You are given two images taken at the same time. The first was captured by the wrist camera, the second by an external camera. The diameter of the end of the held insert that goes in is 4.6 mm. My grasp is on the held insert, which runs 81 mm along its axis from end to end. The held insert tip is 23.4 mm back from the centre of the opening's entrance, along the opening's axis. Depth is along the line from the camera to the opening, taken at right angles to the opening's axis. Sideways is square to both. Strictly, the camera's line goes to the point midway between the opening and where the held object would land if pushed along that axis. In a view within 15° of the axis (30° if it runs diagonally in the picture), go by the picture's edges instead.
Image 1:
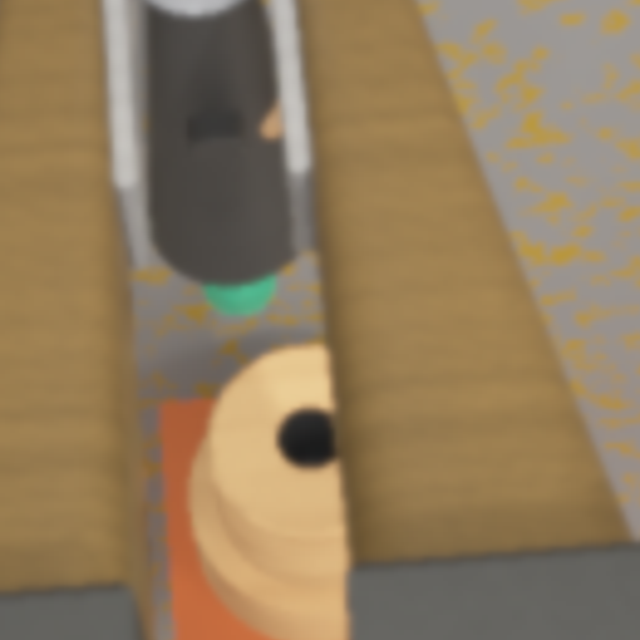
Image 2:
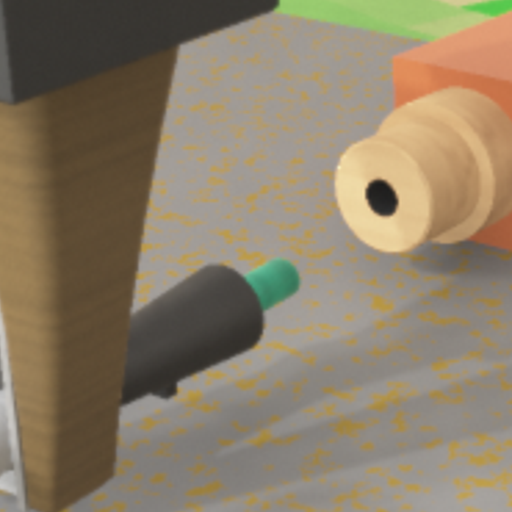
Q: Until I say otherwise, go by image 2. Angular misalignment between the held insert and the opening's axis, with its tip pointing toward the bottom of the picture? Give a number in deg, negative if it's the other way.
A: -1
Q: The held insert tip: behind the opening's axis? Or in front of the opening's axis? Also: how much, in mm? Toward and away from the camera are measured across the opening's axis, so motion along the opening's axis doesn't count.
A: 2.4 mm in front
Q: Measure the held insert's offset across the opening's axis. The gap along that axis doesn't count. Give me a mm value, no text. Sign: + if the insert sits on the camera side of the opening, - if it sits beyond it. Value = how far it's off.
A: 2.4
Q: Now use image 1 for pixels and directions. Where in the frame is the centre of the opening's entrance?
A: (310, 438)
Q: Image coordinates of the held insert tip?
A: (239, 285)
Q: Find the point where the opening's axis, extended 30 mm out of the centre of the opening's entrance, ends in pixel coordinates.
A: (296, 253)
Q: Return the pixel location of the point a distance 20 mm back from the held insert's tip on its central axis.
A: (219, 127)
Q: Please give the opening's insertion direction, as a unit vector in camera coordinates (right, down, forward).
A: [0.12, 0.47, 0.87]
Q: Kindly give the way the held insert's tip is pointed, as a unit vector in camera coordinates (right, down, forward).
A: [0.12, 0.50, 0.86]
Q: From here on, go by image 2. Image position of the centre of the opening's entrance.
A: (381, 198)
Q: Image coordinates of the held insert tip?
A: (284, 276)
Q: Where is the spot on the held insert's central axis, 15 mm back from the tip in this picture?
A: (194, 326)
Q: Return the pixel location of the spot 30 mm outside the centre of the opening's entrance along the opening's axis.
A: (219, 277)
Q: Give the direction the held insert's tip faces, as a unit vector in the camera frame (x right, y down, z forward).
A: [0.47, -0.33, 0.82]
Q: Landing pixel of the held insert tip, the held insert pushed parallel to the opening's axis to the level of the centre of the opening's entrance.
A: (406, 214)
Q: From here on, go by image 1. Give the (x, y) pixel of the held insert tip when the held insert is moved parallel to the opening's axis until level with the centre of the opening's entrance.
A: (256, 425)
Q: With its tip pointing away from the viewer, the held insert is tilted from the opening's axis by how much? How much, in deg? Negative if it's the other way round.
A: -2
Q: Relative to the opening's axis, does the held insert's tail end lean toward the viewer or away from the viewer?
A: Away
